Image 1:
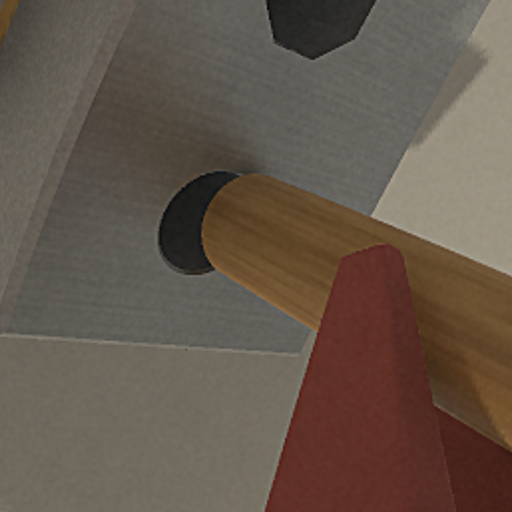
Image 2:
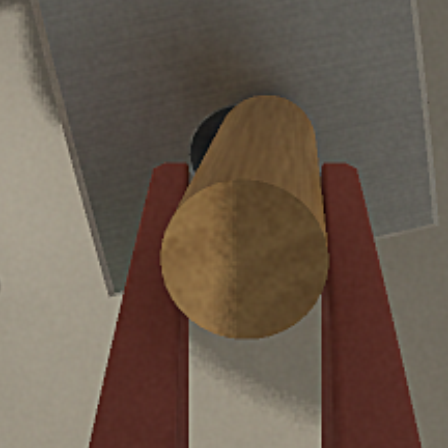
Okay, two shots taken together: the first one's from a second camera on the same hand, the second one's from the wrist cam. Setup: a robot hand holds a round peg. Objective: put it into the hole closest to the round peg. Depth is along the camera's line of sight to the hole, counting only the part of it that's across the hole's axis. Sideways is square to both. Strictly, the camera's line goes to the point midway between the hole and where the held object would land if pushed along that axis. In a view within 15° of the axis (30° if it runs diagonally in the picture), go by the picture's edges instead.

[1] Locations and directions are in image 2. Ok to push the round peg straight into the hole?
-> No. Tilt the round peg's tail end 6° to the right and 13° away from the viewer, pivoting on its tip. Move the round peg 4.3 mm to the left and 1.1 mm away from the viewer. Then push it straight in.
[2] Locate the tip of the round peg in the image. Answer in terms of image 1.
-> (249, 226)
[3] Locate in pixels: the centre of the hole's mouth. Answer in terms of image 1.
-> (209, 223)
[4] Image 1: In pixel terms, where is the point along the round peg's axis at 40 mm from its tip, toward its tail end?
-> (455, 332)
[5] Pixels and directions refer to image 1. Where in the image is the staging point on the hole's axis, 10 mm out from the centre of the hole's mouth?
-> (250, 260)
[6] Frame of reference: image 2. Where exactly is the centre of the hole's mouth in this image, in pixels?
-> (239, 153)
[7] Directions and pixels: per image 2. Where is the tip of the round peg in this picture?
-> (266, 143)
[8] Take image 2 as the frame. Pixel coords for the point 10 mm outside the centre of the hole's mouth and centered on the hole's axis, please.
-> (248, 178)
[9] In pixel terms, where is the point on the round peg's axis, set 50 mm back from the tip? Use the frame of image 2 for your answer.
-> (247, 243)
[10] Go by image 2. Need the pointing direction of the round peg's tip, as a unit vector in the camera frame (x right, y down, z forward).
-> [0.05, -0.26, 0.96]
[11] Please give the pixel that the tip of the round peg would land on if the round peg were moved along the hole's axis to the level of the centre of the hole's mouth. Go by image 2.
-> (263, 136)
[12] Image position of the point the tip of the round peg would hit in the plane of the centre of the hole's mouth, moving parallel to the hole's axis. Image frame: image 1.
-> (238, 216)
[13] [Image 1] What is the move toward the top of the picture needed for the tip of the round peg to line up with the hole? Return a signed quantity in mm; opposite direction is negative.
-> -3.2
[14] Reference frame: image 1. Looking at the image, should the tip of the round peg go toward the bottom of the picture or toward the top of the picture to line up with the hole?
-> down
